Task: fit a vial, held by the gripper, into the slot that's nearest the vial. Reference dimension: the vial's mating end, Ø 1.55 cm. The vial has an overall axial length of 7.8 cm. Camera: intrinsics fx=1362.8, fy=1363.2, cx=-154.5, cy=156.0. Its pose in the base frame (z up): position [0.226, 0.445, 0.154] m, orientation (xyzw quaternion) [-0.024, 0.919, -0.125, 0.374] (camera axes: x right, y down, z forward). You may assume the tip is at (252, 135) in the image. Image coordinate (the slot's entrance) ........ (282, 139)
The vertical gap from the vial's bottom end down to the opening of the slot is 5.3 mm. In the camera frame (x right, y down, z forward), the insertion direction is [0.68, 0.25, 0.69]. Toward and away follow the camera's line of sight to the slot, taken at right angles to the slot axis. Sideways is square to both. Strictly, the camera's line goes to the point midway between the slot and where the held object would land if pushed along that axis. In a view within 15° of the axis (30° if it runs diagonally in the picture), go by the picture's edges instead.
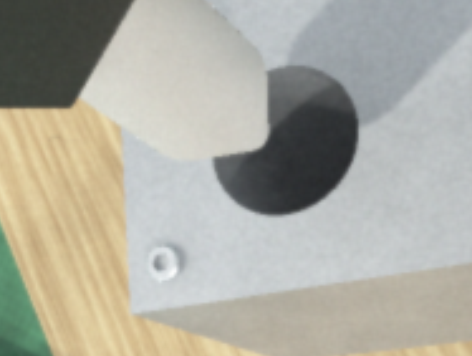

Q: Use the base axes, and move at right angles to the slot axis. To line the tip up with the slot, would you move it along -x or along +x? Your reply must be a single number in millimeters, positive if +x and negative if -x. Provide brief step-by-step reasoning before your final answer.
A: Move down in the image ≈ -1.2 mm, along [0.49, 0.87, 0.00]
Move farther from the camera ≈ -0.6 mm, along [0.87, -0.49, 0.00]
x: -1.2 × 0.49 + -0.6 × 0.87 = -1.1 mm
Final answer: -1.1
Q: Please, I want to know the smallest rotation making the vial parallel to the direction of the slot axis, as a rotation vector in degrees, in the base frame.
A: [-4, 3, 0]
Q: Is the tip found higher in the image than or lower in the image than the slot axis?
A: lower
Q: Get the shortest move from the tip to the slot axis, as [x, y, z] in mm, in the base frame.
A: [-1.1, -0.8, 0.0]
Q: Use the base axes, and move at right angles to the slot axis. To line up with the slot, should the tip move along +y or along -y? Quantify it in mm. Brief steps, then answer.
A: Move down in the image ≈ -1.2 mm, along [0.49, 0.87, 0.00]
Move farther from the camera ≈ -0.6 mm, along [0.87, -0.49, 0.00]
y: -1.2 × 0.87 + -0.6 × -0.49 = -0.8 mm
Final answer: -y, 0.8 mm
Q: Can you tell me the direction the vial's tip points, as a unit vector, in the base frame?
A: [0.06, 0.07, -1.00]
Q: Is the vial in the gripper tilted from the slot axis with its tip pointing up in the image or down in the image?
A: down
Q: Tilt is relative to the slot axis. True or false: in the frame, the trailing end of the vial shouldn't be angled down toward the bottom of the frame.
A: False
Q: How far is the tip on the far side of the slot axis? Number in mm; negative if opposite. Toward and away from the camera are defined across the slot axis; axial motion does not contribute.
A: +0.6
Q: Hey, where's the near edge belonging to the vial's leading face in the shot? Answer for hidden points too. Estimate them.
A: (265, 142)
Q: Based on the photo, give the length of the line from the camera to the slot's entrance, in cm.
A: 17.0 cm
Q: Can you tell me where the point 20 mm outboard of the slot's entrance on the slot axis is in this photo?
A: (197, 92)
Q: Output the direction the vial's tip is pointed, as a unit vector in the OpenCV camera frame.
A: [0.63, 0.32, 0.71]
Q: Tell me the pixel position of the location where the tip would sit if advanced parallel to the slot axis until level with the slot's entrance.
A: (273, 146)
